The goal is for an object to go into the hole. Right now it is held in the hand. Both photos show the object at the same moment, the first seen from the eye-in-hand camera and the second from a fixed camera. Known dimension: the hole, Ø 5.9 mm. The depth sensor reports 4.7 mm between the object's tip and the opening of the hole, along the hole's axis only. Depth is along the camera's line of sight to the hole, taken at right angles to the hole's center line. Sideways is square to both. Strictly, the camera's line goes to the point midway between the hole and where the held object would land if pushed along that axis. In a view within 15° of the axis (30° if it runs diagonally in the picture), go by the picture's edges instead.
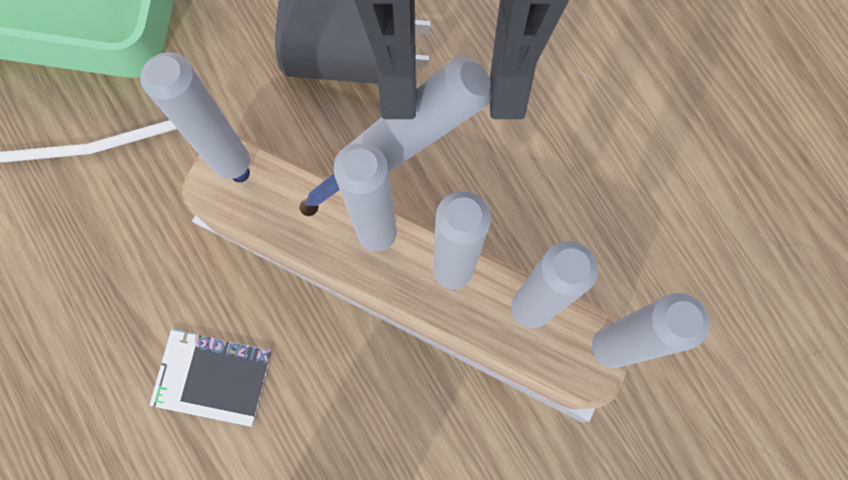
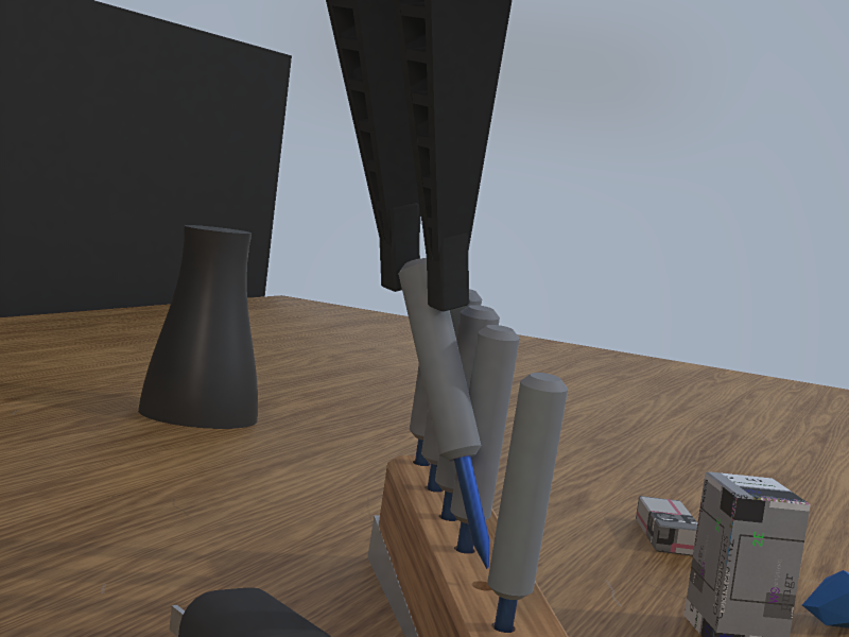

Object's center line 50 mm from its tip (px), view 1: [390, 142]
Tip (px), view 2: [487, 568]
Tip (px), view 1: [306, 204]
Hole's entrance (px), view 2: [482, 585]
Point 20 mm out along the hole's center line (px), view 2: [494, 513]
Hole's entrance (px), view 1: [309, 207]
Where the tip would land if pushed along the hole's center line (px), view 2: [484, 585]

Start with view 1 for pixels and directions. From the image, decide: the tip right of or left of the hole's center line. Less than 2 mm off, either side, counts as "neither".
neither

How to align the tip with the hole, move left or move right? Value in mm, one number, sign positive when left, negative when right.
-0.3

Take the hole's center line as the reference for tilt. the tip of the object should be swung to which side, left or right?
right

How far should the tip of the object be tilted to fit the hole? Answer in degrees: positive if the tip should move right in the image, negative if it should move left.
+28.5°
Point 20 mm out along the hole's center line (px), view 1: [296, 185]
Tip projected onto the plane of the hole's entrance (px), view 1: [308, 209]
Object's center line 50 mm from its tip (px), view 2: [444, 382]
